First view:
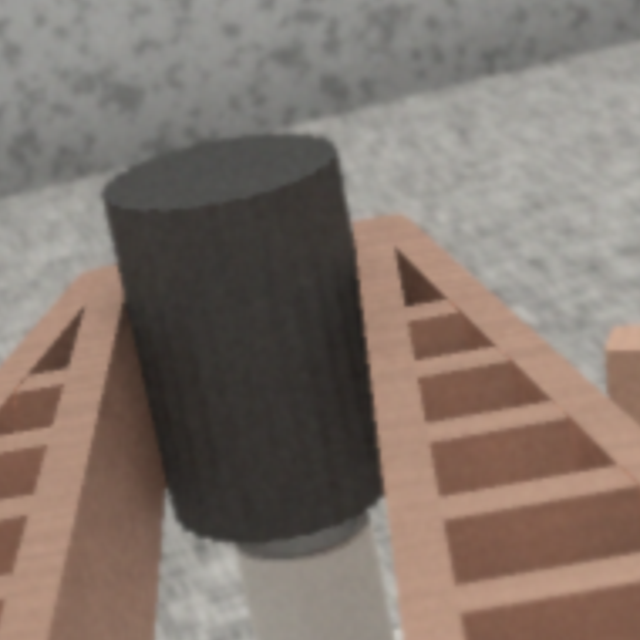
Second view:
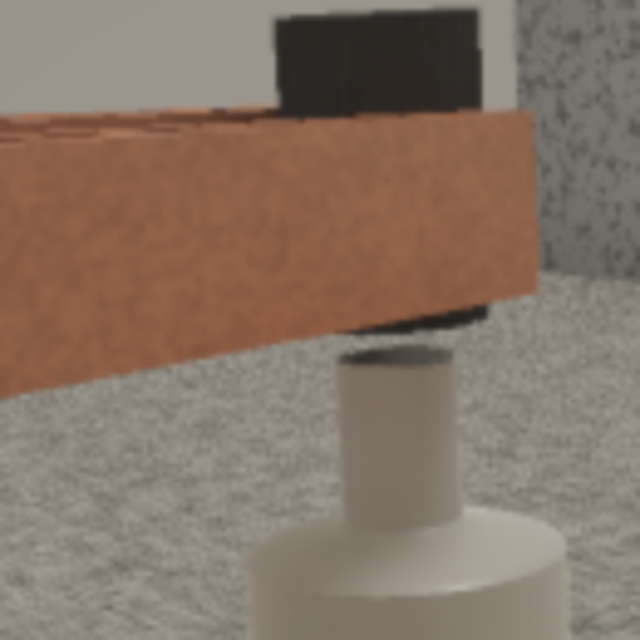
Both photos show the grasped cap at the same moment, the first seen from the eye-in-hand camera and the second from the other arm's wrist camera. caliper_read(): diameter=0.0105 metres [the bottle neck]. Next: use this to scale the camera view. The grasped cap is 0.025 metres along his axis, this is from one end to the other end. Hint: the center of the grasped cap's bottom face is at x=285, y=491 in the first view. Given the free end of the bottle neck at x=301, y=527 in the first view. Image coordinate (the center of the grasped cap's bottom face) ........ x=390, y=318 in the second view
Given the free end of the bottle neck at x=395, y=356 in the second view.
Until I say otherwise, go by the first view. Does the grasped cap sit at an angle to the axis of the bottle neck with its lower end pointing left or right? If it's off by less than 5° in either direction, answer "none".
none

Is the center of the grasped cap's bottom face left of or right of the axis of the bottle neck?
Left

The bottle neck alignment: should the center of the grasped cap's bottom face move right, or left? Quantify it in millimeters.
Right, 0.7 mm
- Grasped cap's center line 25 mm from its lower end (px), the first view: x=219, y=171
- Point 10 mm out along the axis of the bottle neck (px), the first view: x=276, y=405
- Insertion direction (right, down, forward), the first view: [0.18, 0.92, 0.36]
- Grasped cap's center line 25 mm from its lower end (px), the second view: x=376, y=14
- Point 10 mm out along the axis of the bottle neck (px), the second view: x=388, y=237
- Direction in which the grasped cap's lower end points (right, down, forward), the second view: [0.05, 0.96, 0.26]
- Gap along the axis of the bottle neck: 3.1 mm
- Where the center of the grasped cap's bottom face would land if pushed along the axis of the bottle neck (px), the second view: x=392, y=354
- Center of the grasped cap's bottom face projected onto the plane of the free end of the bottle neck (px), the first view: x=292, y=528
